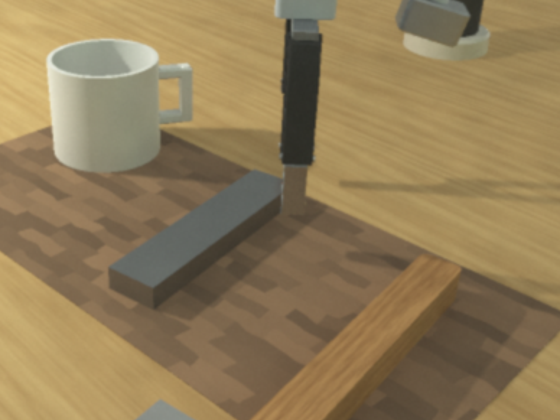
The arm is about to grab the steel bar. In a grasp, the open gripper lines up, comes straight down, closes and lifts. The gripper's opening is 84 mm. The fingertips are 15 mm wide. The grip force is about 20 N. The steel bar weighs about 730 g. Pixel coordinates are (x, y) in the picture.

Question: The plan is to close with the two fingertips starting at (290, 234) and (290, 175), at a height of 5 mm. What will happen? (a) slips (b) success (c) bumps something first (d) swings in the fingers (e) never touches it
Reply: a
